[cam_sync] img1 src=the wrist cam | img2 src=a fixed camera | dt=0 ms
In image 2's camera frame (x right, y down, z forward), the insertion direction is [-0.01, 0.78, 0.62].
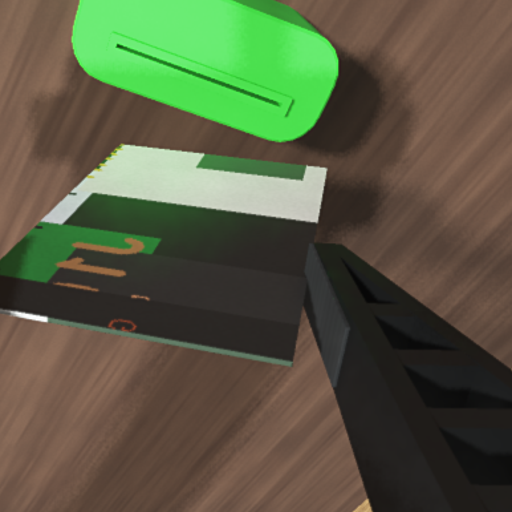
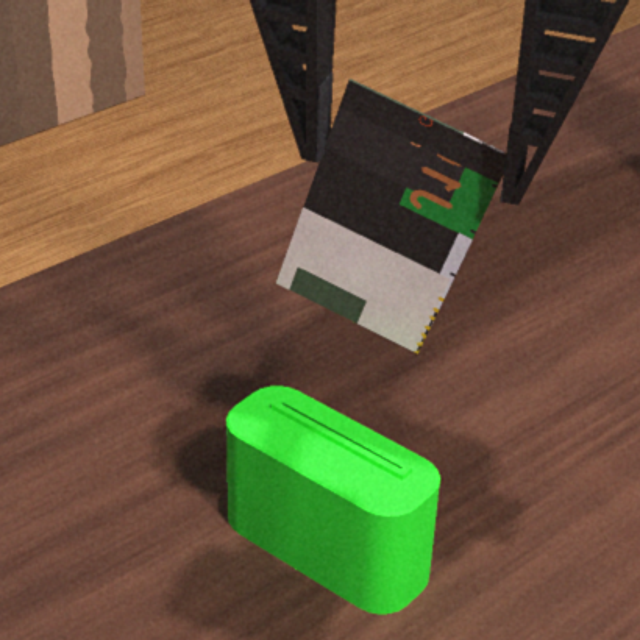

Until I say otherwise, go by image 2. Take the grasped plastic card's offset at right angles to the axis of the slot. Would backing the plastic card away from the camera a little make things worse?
Yes
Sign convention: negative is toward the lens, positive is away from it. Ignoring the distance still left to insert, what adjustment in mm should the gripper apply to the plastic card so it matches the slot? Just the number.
-9
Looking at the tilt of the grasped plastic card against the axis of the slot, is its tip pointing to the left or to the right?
Left
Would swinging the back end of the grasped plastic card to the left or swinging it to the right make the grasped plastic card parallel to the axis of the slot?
Left
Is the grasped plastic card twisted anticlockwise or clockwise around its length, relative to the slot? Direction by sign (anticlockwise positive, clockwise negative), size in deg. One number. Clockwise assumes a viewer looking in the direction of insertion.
18
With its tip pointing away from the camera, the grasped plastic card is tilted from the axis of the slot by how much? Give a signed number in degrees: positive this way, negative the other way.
7
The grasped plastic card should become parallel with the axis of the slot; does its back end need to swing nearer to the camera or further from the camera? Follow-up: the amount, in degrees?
7 degrees further
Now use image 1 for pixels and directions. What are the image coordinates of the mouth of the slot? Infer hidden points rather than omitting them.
(200, 76)
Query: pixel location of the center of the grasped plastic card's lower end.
(220, 157)
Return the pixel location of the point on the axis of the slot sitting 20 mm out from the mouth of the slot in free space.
(205, 94)
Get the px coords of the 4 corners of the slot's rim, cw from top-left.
(120, 44), (279, 102), (277, 106), (118, 48)
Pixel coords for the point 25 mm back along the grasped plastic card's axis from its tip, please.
(199, 191)
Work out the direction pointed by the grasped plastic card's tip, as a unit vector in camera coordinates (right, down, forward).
[0.28, -0.52, 0.81]
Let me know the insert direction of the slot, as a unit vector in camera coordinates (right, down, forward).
[0.00, -0.57, 0.82]
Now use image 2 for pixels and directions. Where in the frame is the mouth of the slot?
(340, 434)
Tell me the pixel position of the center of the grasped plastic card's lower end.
(346, 317)
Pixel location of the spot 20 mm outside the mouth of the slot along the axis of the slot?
(342, 390)
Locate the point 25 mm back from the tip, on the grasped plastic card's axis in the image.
(368, 264)
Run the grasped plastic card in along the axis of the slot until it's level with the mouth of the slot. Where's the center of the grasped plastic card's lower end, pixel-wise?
(341, 417)
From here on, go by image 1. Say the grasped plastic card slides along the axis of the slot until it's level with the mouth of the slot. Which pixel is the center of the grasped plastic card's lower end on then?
(207, 106)
